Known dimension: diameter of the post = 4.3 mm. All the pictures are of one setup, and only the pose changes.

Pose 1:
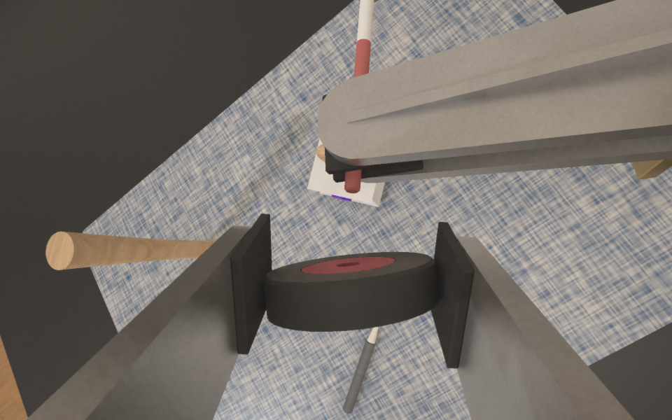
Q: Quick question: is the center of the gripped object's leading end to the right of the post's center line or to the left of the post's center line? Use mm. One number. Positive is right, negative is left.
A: 0.5
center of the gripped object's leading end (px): (348, 264)
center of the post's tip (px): (352, 191)
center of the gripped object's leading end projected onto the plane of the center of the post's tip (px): (353, 190)

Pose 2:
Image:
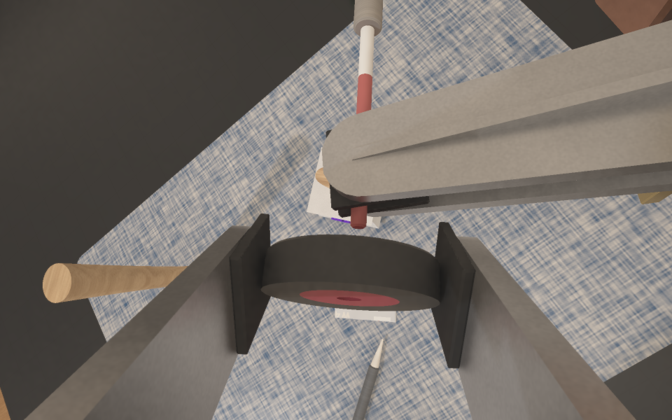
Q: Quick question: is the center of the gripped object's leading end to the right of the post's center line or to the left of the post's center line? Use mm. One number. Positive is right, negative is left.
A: -1.3
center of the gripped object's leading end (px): (351, 259)
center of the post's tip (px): (358, 227)
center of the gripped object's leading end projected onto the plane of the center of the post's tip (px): (353, 224)

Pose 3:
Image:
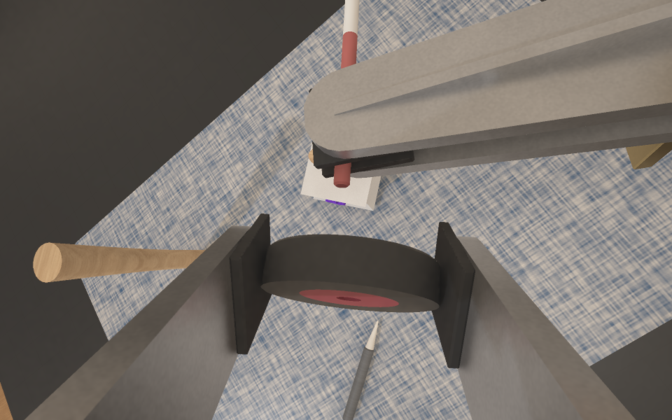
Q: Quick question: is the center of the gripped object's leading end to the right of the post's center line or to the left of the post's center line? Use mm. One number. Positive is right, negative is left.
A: 3.8
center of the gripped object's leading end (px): (352, 259)
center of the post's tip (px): (341, 186)
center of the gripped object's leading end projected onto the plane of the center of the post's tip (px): (355, 189)

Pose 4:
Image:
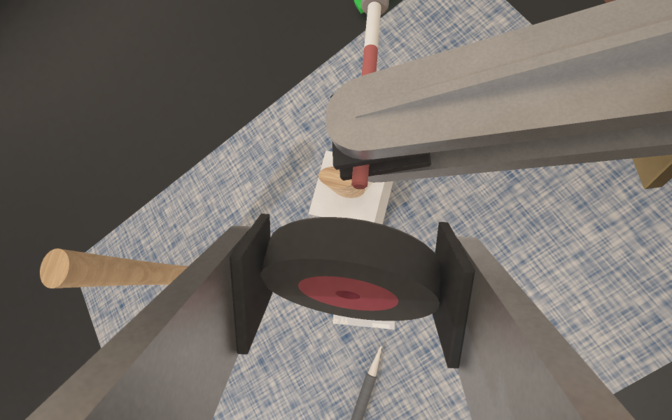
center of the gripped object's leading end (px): (353, 257)
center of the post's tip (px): (359, 186)
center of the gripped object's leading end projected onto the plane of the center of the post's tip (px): (359, 189)

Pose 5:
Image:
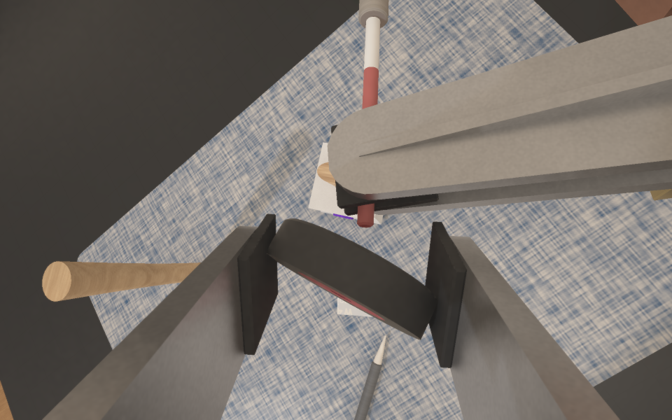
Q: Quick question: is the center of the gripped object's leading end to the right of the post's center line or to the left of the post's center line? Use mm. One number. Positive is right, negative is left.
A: -1.2
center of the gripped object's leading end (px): (359, 260)
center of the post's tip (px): (365, 226)
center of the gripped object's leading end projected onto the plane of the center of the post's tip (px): (360, 226)

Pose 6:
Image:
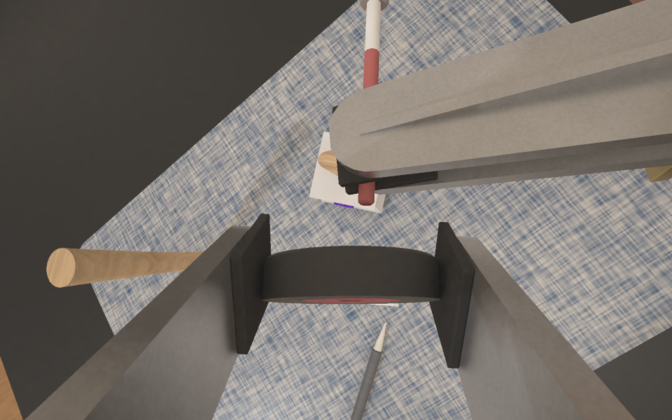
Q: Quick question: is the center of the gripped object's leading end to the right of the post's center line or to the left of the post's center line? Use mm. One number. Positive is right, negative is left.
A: -3.5
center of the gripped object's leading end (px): (350, 260)
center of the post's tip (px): (366, 204)
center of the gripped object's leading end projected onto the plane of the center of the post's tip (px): (352, 203)

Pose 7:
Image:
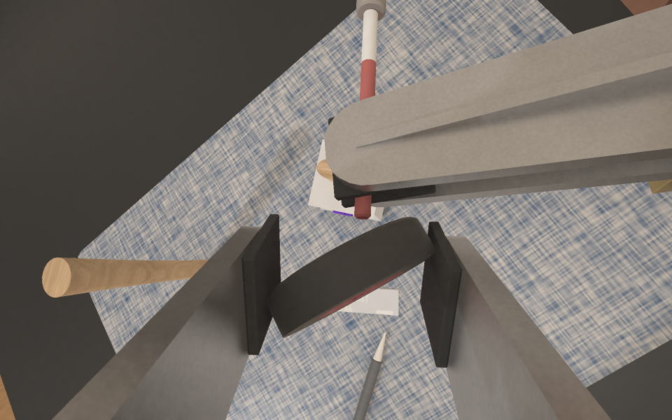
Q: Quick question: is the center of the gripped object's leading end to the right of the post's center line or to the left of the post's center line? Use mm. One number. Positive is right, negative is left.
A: -4.6
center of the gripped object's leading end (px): (342, 259)
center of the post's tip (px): (362, 217)
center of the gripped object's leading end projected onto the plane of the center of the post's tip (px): (344, 218)
